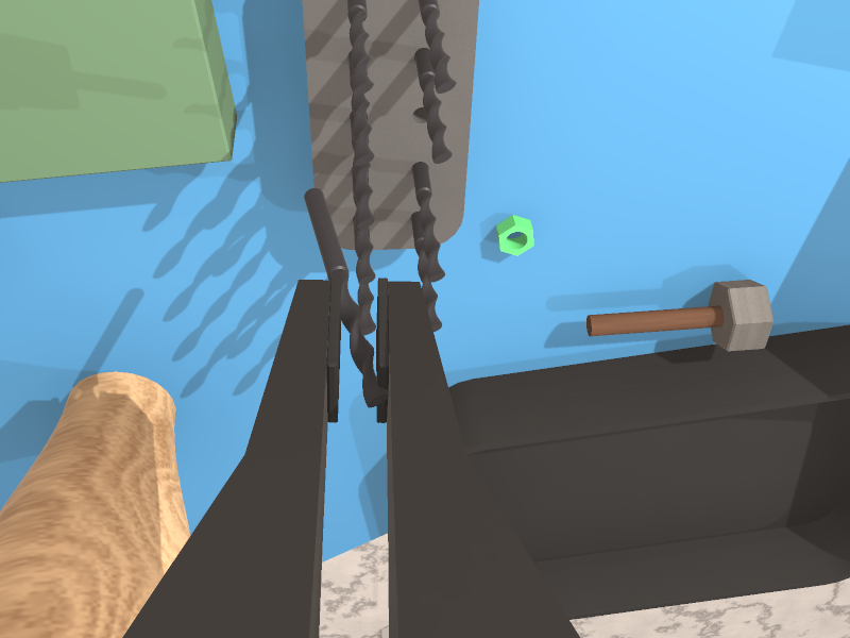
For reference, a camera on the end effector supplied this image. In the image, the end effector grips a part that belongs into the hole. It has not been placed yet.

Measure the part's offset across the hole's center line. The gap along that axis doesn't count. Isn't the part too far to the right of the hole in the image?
No

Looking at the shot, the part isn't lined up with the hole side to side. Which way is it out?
Left

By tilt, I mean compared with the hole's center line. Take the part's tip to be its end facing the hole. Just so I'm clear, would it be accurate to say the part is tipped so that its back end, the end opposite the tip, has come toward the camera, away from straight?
No

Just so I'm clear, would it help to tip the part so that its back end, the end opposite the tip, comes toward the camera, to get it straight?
Yes

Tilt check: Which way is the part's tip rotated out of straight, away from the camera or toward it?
The tip is rotated 2° toward the camera.

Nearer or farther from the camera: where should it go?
farther

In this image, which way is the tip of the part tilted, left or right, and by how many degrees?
Left, 10 degrees

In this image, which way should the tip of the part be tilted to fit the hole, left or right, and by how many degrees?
Right, 10 degrees

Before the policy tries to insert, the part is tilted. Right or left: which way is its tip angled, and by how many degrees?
Left, 10 degrees
